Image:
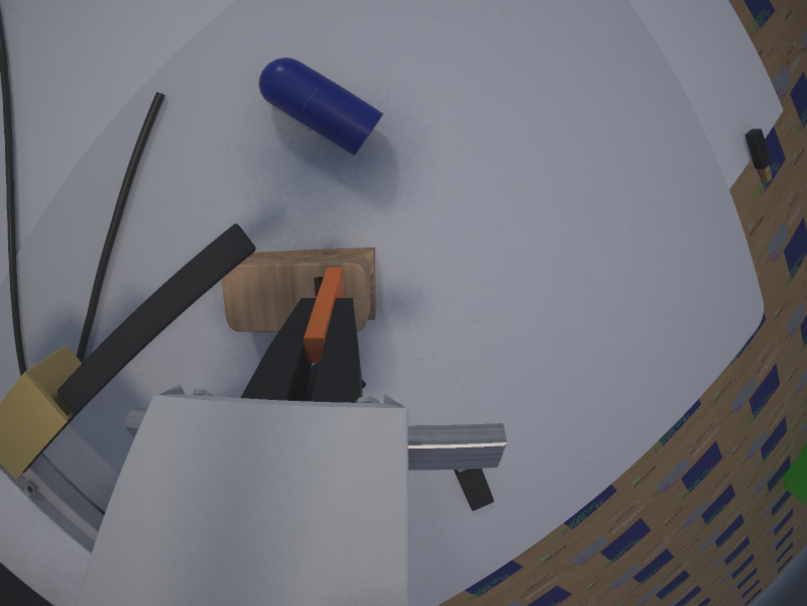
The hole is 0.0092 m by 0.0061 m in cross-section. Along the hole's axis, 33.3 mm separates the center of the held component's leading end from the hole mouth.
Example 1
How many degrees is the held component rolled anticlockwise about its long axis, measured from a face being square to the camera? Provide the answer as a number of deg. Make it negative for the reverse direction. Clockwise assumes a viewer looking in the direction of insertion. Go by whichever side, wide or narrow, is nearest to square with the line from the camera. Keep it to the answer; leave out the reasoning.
19
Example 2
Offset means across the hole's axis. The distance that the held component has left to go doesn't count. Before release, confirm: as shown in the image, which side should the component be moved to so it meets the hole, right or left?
Left
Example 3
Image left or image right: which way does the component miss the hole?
Image right
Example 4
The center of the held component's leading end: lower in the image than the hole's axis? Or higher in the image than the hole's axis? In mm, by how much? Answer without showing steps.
11 mm higher
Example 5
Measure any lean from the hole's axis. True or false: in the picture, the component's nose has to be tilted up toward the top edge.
False
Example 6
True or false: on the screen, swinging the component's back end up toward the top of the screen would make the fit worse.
False
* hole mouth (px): [321, 287]
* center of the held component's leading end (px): [335, 278]
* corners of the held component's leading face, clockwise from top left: [326, 267], [342, 267], [344, 289], [328, 289]
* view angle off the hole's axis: 17°
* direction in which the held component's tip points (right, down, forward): [0.00, -0.54, 0.84]
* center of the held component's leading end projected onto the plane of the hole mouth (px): [346, 262]
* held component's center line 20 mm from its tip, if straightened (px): [326, 292]
